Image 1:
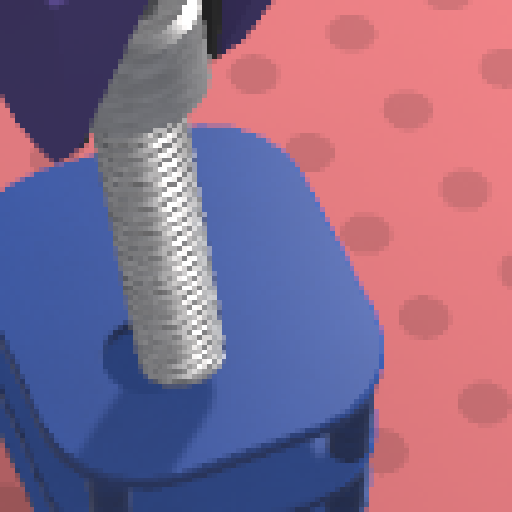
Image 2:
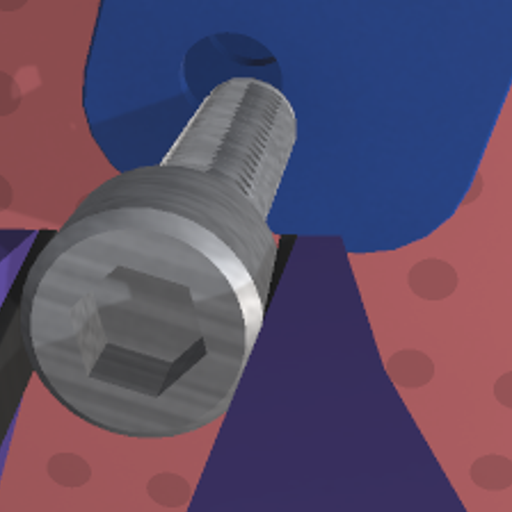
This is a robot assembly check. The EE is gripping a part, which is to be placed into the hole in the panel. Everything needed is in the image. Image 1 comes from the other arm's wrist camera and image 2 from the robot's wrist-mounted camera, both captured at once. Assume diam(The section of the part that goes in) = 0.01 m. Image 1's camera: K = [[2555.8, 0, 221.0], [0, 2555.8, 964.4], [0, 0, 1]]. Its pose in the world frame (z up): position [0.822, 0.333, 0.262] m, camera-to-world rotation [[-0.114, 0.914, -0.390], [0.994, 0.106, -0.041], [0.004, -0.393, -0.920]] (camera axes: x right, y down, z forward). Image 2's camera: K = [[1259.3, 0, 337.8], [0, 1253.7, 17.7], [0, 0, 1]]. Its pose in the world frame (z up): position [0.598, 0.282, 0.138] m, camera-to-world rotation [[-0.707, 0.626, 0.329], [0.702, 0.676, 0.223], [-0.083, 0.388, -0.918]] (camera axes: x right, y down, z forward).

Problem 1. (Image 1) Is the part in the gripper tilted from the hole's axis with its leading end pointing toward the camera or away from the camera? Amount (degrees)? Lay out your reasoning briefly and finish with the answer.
If it were straight, the part would be seen about 36° from end-on
It's seen about 46° from end-on
Its back end leans 46 - 36 = 10° away from the camera, so its leading end points toward the camera
Final answer: Toward, 10°
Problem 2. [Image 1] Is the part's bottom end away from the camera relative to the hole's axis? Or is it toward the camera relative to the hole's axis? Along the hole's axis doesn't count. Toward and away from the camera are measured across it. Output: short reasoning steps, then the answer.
Image 1: leading end at (181, 357), hole at (147, 355)
Image 2: leading end at (247, 125), hole at (230, 79)
Let g be the gap along the axis, d the offset away from image 1's camera, and s the offset to the right in image 1
s ≈ 3.8 mm
In image 1 it looks -0.3 mm out along the axis: 0.6 g + 0.8 d - 0.01 s = -0.3
In image 2 it looks 3.6 mm out along the axis: 0.46 g - 0.85 d + 0.26 s = 3.6
Solving: g = 2.1 mm, d = -1.9 mm
Final answer: Toward
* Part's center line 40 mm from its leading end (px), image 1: (127, 55)
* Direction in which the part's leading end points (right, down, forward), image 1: [0.12, 0.53, 0.84]
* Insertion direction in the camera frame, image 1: [0.00, 0.39, 0.92]
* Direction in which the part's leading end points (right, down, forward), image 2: [0.08, -0.19, 0.98]
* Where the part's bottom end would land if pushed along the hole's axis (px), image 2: (251, 115)
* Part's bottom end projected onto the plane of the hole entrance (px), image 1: (182, 369)
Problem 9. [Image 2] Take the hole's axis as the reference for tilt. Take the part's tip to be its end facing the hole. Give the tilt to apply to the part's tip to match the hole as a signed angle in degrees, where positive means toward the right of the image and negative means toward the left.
-3°
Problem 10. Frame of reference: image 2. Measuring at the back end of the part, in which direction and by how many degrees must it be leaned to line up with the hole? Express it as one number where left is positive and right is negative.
-3°
